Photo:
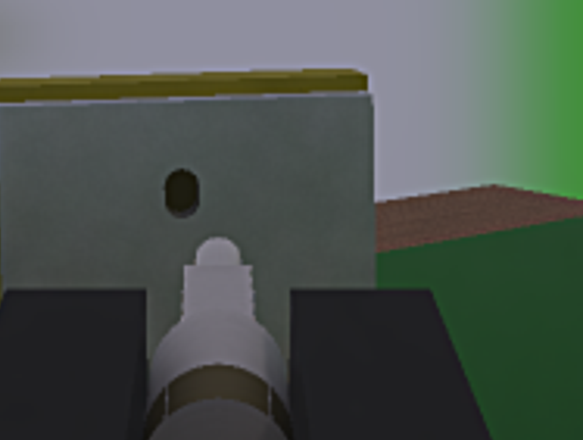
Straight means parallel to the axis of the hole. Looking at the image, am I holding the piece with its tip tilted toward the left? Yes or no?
No
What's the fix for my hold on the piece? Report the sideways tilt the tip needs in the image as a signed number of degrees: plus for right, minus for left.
-5°
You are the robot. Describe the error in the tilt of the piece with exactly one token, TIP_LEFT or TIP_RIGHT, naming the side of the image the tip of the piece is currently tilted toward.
TIP_RIGHT
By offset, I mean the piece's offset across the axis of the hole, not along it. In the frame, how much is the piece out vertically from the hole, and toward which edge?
2 mm, toward the top edge
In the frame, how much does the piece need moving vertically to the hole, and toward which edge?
2 mm, toward the bottom edge
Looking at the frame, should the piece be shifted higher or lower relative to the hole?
Lower
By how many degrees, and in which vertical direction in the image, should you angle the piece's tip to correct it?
9° down
